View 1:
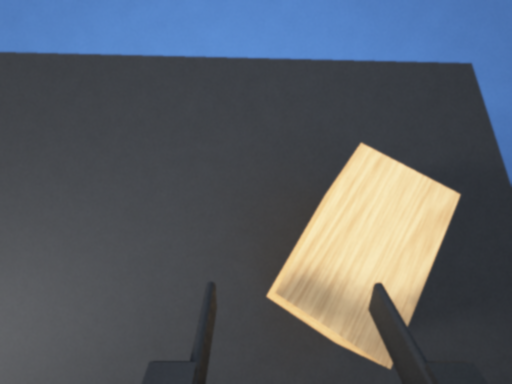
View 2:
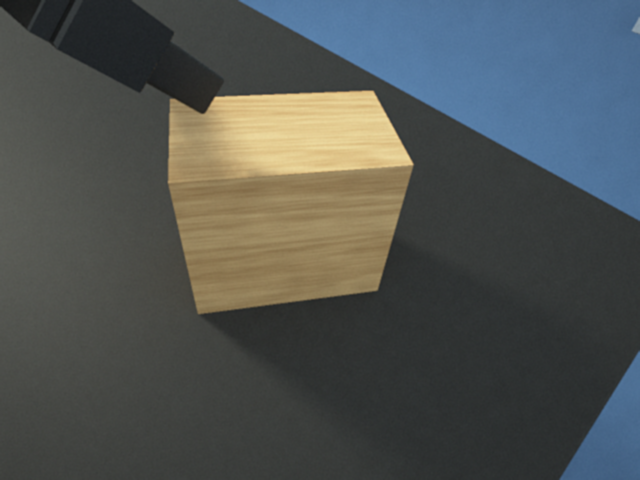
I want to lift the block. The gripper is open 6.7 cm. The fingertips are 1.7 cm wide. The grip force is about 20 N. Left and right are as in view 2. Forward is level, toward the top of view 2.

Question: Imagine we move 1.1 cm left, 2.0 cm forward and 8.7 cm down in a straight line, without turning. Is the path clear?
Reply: No.
